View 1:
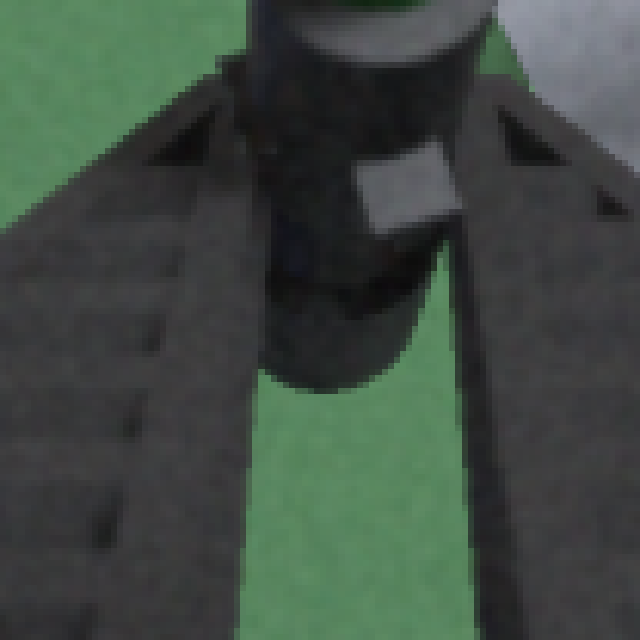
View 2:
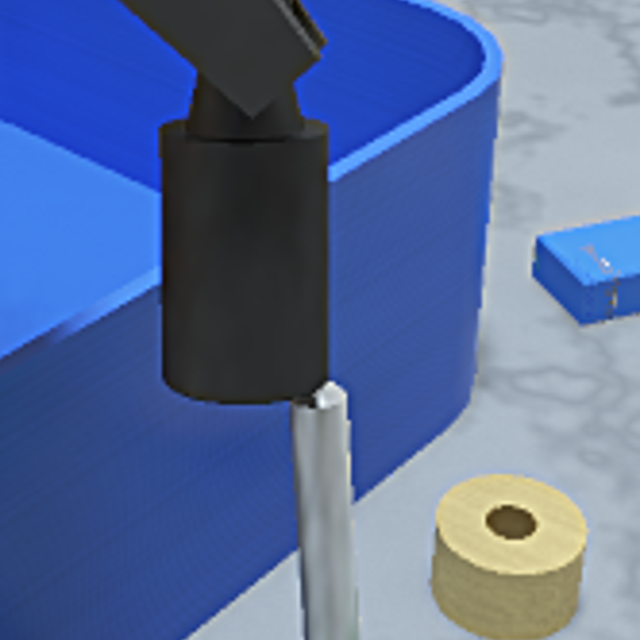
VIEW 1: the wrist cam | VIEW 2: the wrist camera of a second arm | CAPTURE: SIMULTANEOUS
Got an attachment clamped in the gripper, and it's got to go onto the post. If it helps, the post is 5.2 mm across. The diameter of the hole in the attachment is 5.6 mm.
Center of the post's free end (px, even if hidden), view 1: [257, 224]
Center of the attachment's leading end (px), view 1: [323, 294]
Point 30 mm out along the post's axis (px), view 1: [294, 117]
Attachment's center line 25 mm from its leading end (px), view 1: [339, 195]
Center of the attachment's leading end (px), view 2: [246, 378]
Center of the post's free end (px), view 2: [316, 387]
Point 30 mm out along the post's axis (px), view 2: [296, 58]
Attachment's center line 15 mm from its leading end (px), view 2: [245, 208]
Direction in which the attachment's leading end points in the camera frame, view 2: [0.00, 0.99, 0.13]
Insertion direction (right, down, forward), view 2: [0.06, 0.98, 0.20]
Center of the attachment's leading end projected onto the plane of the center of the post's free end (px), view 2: [248, 410]
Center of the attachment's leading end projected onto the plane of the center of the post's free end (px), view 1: [319, 302]

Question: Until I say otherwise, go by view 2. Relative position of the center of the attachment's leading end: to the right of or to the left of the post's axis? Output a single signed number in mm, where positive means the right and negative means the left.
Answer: -6.1

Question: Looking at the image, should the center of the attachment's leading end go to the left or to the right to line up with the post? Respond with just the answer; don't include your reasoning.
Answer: Right

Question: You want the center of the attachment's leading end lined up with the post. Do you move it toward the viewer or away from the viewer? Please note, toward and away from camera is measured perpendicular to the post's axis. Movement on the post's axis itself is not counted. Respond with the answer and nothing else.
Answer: Away

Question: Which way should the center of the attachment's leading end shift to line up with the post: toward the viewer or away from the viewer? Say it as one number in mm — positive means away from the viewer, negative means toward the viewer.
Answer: 4.3

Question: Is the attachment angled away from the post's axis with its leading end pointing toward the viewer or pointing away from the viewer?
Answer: Toward

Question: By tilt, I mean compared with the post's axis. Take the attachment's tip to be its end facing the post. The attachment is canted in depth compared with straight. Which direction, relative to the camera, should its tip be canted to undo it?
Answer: Away from the camera

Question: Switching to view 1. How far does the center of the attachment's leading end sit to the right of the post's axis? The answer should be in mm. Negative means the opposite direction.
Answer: 4.8

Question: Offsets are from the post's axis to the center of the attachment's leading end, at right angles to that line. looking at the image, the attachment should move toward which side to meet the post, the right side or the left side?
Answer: the left side
